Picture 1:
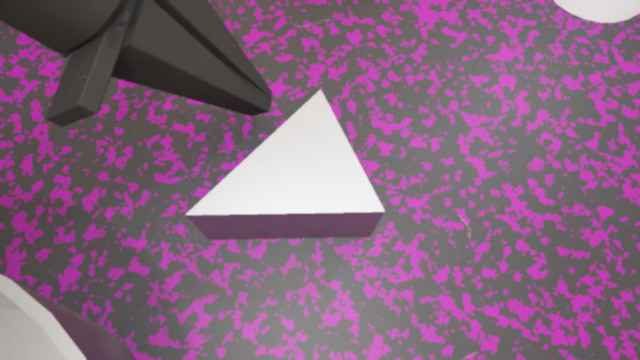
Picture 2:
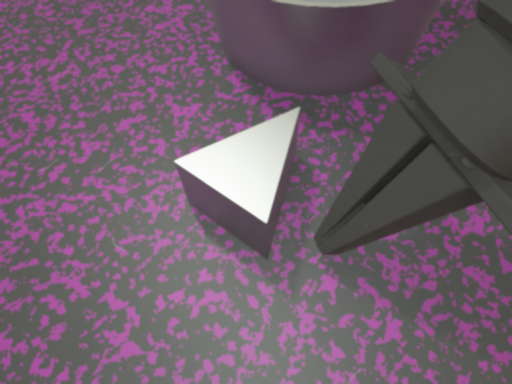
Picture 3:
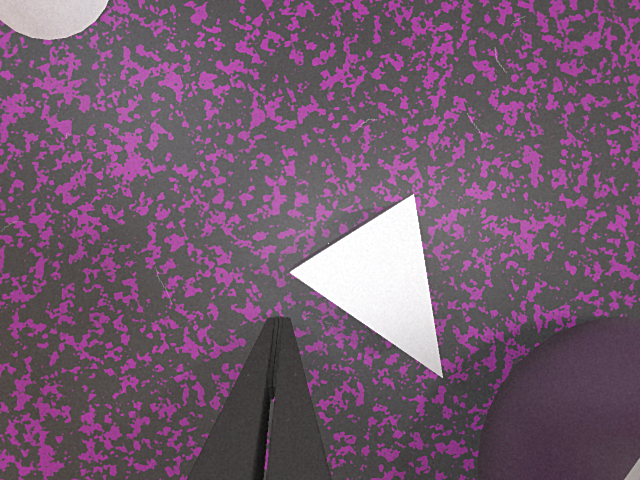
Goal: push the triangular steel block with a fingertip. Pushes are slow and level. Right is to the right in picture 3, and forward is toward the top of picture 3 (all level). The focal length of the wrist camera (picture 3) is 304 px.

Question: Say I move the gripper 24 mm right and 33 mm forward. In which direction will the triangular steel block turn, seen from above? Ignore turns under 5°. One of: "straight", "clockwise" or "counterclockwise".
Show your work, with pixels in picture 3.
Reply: The push goes from [279, 323] to [331, 252].
In picture 3, it goes mostly up.
The center of mass is at [372, 275]. Projected to the push's height, it's at [367, 273].
The push's line passes left of the center of mass.
Pushing up, left of the center of mass, turns it clockwise.
Answer: clockwise
